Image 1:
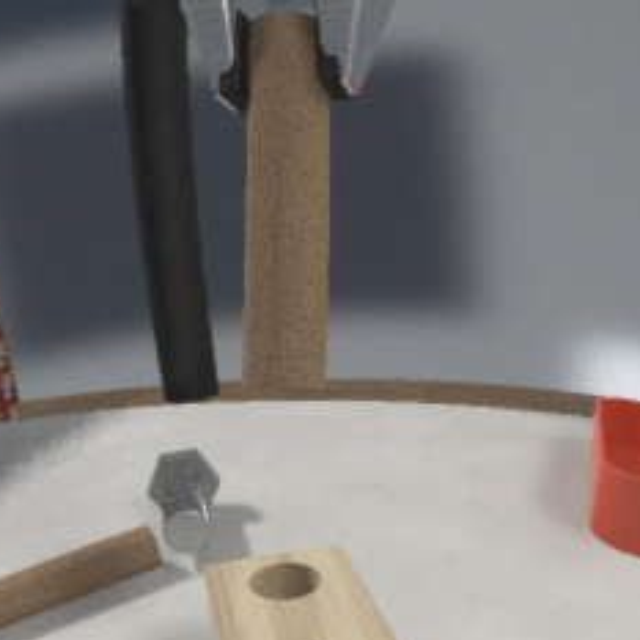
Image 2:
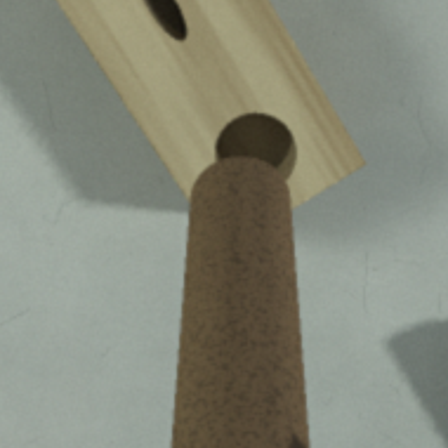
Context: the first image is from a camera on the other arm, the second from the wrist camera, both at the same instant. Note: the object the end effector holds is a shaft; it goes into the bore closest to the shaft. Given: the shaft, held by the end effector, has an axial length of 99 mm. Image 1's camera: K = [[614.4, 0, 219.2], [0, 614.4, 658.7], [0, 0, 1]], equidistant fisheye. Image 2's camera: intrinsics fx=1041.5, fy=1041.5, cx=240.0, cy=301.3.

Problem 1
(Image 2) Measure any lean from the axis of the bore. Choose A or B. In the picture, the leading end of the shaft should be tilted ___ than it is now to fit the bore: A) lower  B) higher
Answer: A

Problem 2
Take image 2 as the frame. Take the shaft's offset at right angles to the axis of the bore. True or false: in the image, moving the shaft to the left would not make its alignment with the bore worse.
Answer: False
